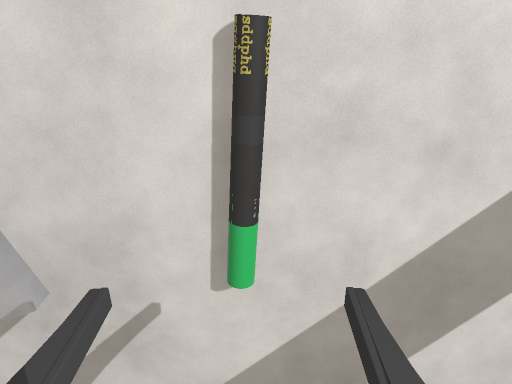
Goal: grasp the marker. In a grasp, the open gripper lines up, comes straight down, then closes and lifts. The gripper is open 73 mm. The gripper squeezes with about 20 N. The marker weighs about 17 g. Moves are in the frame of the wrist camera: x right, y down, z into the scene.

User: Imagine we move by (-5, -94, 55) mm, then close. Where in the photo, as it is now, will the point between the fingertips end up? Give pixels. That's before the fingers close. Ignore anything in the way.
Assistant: (226, 59)

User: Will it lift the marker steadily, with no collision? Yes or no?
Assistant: Yes

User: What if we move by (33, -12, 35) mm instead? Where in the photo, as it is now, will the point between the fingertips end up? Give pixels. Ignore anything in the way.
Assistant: (315, 241)

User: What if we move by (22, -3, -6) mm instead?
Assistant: (299, 292)

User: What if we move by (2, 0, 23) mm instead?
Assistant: (237, 278)

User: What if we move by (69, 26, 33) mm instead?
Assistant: (405, 338)
